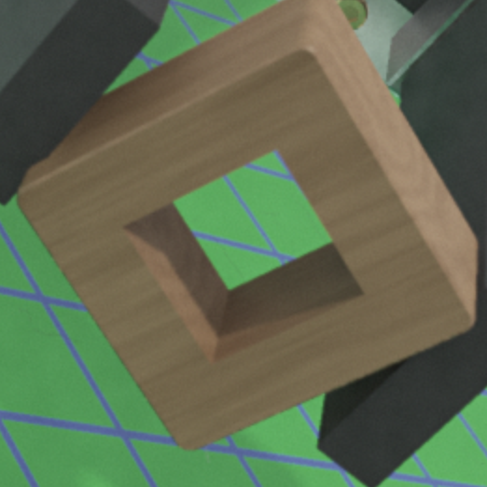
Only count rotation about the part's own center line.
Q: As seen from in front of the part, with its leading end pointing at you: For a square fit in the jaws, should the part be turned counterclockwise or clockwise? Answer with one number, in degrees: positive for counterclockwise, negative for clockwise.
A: 20

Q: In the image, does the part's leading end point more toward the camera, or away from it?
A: toward
